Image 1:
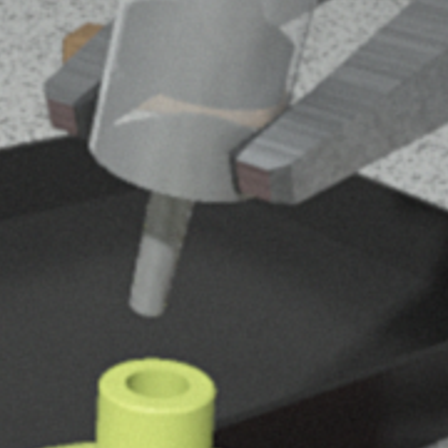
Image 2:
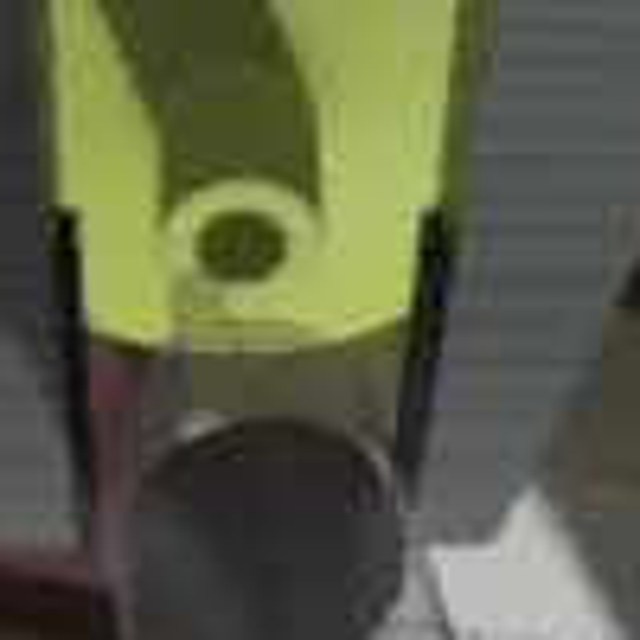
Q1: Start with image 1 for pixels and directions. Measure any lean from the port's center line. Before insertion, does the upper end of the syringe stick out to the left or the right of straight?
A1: right
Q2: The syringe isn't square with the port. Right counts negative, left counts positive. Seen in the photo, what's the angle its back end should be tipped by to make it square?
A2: 9°
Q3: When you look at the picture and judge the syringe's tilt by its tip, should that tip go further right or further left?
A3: The tip should go further right.
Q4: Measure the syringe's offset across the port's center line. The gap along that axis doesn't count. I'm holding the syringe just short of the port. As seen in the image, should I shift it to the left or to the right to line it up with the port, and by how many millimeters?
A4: To the right, 2 mm
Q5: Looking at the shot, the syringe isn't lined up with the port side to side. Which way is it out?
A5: Left
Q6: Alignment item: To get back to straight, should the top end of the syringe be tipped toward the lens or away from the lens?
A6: The top end should be tipped 3° away from the lens.
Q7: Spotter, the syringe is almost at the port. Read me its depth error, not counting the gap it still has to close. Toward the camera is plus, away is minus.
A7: -4 mm
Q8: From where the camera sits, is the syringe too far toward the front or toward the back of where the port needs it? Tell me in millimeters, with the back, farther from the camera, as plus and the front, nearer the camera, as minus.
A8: +4 mm
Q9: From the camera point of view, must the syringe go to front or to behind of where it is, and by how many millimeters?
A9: To front, 4 mm
